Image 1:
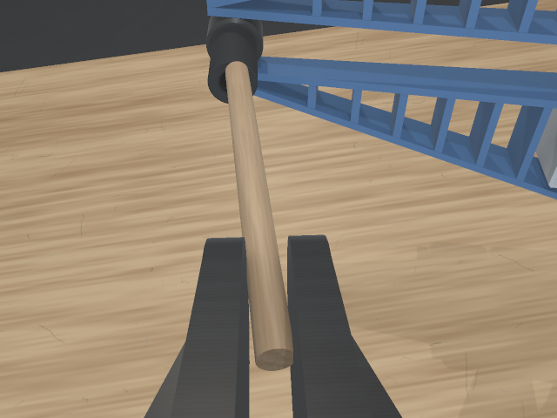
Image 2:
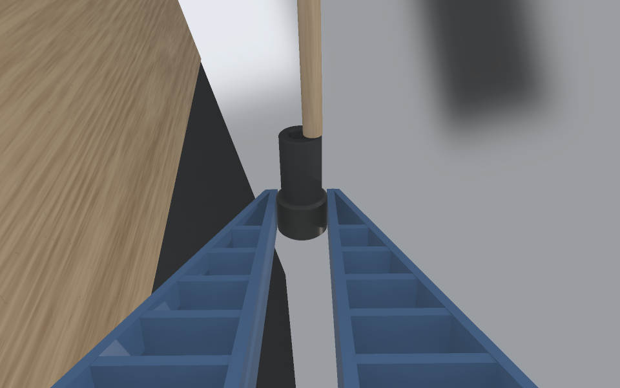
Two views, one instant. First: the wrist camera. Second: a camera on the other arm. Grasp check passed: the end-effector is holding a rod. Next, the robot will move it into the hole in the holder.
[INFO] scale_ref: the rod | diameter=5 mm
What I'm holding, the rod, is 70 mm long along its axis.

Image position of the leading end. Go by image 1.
(236, 71)

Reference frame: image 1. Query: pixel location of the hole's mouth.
(232, 83)

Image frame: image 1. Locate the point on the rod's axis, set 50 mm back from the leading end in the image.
(259, 238)

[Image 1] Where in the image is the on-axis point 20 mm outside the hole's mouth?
(229, 135)

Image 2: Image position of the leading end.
(312, 133)

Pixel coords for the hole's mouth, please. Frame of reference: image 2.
(300, 133)

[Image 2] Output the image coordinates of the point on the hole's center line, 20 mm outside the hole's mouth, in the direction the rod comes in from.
(298, 54)

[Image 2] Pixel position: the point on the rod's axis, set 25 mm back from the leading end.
(309, 33)

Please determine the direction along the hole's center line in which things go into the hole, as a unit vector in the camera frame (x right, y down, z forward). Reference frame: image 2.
[0.01, 0.85, 0.53]

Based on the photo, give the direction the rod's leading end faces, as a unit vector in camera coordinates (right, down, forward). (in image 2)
[0.03, 0.80, 0.60]

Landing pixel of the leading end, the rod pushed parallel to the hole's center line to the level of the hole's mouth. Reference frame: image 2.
(312, 135)

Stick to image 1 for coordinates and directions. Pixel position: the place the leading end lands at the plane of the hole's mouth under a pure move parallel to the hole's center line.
(236, 70)

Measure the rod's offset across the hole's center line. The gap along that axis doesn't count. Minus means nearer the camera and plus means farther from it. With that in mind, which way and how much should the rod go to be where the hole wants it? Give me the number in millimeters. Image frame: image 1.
+3.3 mm

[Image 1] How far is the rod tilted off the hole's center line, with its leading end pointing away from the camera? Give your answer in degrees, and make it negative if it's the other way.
-1

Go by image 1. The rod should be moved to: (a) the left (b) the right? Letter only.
a

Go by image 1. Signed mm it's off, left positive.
-0.8 mm
